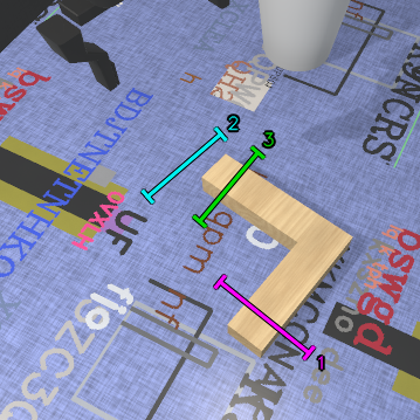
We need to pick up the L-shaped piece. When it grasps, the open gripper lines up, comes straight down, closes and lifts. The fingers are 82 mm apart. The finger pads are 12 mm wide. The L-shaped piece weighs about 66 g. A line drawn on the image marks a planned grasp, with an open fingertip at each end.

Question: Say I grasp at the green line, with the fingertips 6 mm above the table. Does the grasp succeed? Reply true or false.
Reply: true
